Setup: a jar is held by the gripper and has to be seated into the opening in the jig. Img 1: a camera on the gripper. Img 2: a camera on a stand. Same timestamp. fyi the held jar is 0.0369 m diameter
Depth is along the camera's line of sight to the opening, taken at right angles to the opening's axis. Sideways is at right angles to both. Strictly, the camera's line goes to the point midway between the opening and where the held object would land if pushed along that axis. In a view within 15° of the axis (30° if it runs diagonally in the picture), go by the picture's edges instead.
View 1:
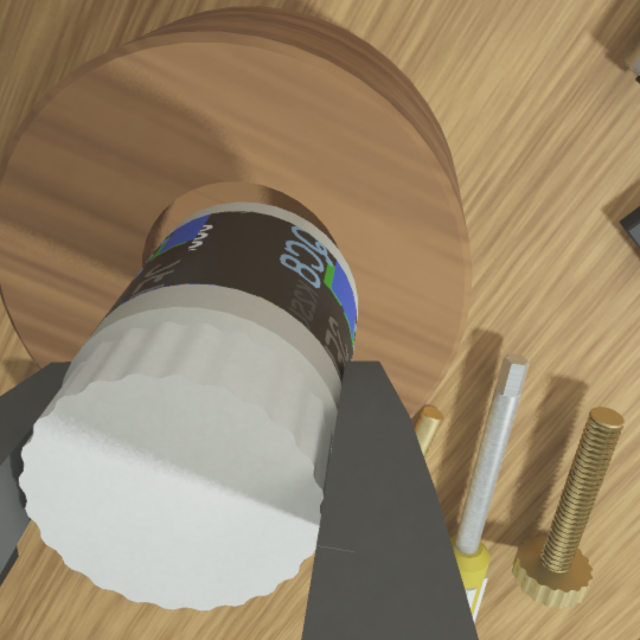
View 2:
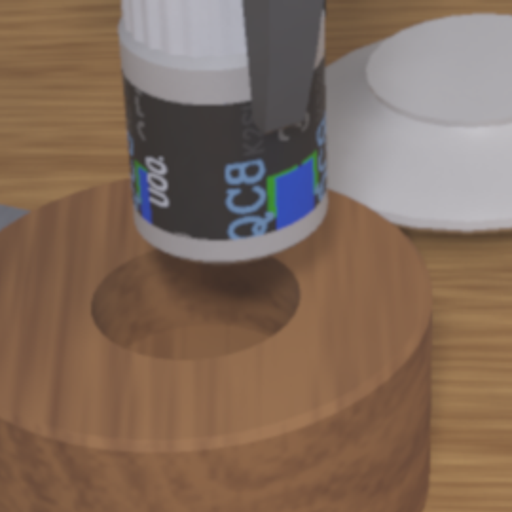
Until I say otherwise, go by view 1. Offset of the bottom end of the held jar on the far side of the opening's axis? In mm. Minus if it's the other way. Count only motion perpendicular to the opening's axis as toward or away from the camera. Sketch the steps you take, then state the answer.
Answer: View 1: leading end at x=255, y=298, opening at x=244, y=281
View 2: leading end at x=230, y=217, opening at x=195, y=299
Let g be the gap along the axis, d the offset away from view 1's camera, and s the offset to the right in view 1
s ≈ 3.1 mm
In view 1 it looks 2.0 mm out along the axis: 0.45 g + 0.89 d - 0.02 s = 2.0
In view 2 it looks 15.0 mm out along the axis: 0.83 g + 0.03 d - 0.55 s = 15.0
Solving: g = 20.4 mm, d = -8.0 mm
Final answer: -8.0
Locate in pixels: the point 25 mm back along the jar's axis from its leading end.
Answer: x=226, y=370
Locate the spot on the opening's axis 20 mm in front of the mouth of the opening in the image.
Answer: x=224, y=326
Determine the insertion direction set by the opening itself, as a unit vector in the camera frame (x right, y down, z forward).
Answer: [0.02, -0.48, 0.87]
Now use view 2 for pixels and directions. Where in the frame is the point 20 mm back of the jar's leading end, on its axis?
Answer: x=225, y=124
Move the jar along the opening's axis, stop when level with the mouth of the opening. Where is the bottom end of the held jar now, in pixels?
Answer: x=235, y=306
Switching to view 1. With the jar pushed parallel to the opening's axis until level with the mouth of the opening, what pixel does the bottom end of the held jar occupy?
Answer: x=272, y=254
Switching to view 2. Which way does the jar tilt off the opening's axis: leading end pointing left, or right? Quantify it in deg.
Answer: 0°
